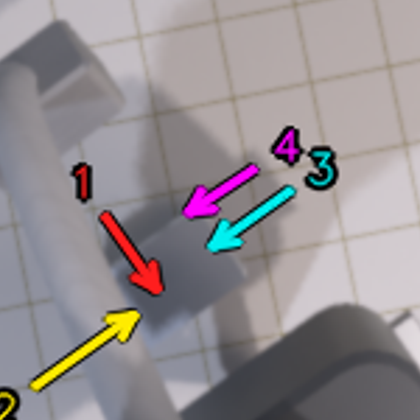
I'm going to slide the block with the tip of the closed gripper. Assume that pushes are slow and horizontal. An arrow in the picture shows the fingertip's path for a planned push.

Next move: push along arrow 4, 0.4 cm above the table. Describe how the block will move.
It slides, and turns counterclockwise by about 20° (seen from above).
